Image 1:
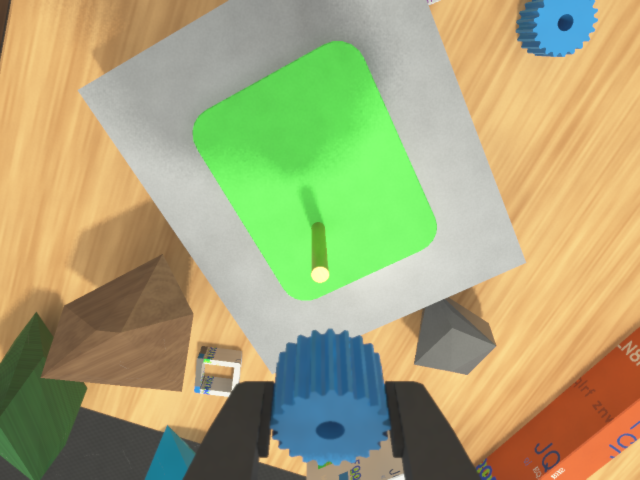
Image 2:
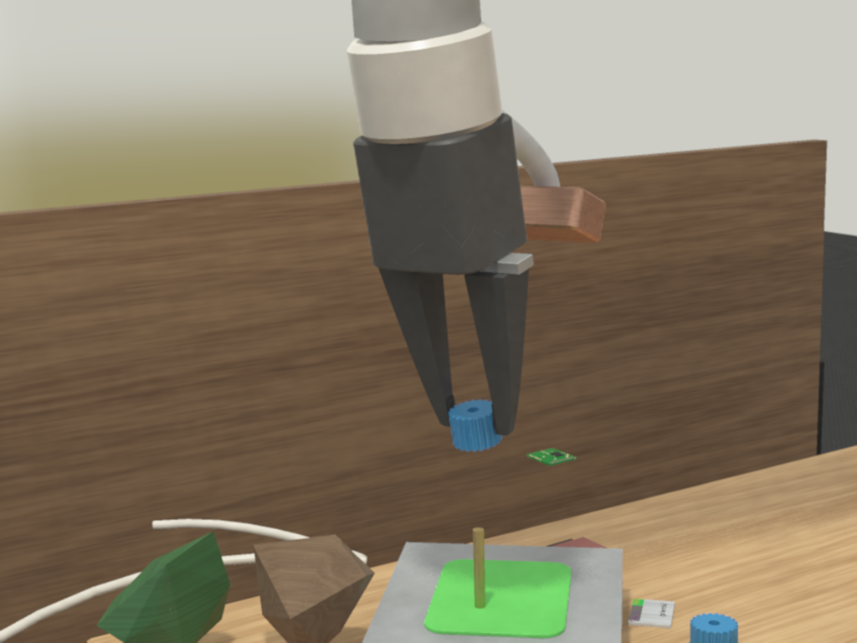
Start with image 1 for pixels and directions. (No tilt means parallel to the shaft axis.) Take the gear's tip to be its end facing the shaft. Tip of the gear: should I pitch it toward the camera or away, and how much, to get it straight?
Away, 10°

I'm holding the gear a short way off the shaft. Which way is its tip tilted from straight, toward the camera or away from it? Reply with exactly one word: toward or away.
toward

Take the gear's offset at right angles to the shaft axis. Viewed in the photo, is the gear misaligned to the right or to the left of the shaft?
Right

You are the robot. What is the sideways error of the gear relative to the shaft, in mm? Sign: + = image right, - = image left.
+1 mm

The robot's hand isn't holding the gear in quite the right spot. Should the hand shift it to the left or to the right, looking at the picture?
It should shift it to the left.
